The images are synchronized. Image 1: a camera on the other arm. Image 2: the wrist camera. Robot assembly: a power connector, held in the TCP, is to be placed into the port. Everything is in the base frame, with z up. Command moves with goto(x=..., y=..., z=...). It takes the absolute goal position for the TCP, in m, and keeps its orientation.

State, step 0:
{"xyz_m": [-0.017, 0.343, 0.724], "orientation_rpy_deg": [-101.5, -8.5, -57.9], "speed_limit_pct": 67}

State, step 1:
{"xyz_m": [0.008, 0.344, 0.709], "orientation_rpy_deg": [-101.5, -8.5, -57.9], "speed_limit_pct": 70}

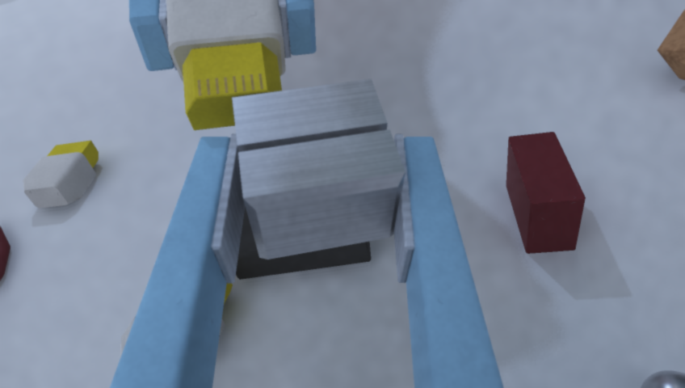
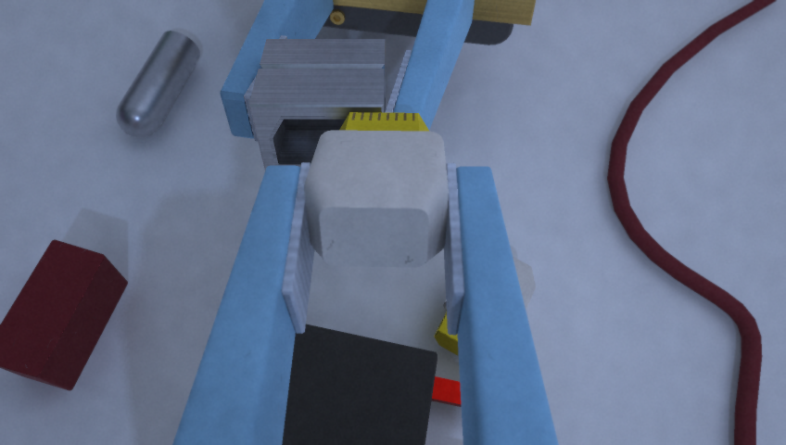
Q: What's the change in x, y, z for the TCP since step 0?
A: [0.025, 0.001, -0.015]
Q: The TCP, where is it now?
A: [0.008, 0.344, 0.709]
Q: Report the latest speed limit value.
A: 70%
